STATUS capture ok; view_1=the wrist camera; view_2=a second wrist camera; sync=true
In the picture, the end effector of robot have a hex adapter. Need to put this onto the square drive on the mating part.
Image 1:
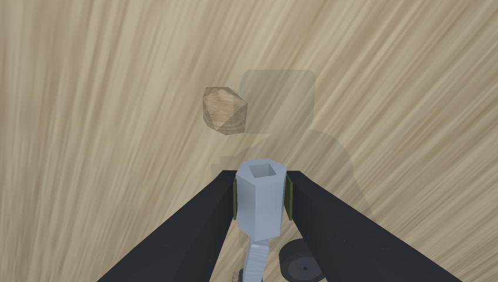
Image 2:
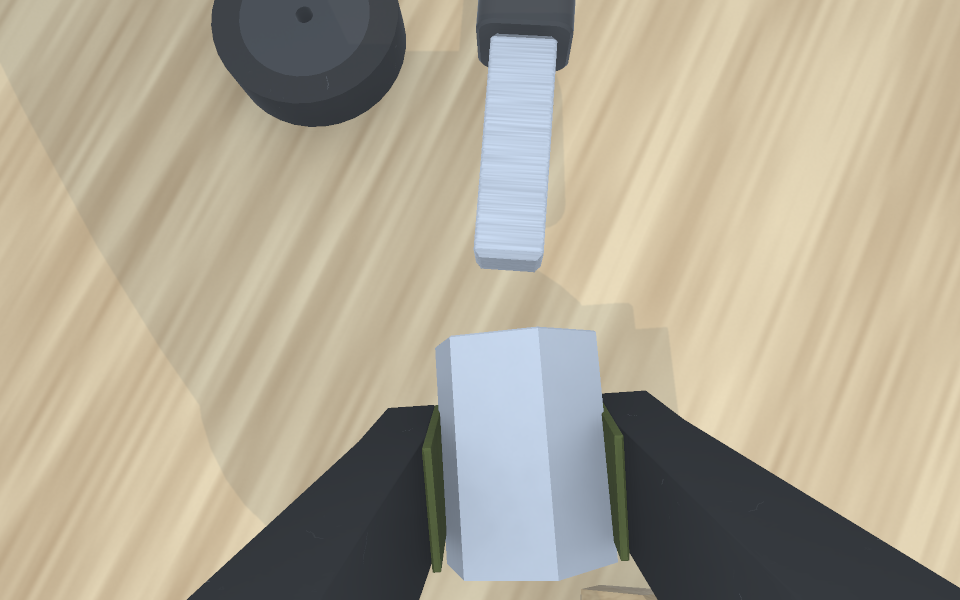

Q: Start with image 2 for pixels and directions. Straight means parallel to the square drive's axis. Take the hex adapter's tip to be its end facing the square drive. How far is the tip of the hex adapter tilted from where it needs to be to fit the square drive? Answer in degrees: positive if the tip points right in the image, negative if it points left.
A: -8°
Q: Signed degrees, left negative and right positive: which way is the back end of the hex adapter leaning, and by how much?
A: +8°
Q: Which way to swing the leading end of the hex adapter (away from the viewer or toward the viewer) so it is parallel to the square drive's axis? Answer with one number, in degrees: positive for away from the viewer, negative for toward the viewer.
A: -1
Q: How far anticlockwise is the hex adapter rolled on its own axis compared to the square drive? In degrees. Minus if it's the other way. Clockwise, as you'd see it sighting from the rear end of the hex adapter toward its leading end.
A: +15
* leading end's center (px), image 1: (260, 222)
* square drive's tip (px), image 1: (260, 238)
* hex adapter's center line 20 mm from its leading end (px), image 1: (261, 197)
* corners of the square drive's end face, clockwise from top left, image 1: (252, 231), (267, 233), (268, 246), (252, 244)
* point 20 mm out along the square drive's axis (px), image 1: (265, 216)
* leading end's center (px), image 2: (512, 338)
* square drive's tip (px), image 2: (507, 264)
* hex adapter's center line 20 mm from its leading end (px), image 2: (520, 448)
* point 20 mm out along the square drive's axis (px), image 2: (500, 371)
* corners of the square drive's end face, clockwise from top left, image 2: (478, 256), (537, 260), (534, 272), (480, 268)
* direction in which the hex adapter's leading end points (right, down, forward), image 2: [-0.07, -0.98, 0.18]
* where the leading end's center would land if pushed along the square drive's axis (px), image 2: (517, 266)
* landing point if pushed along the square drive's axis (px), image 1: (257, 237)
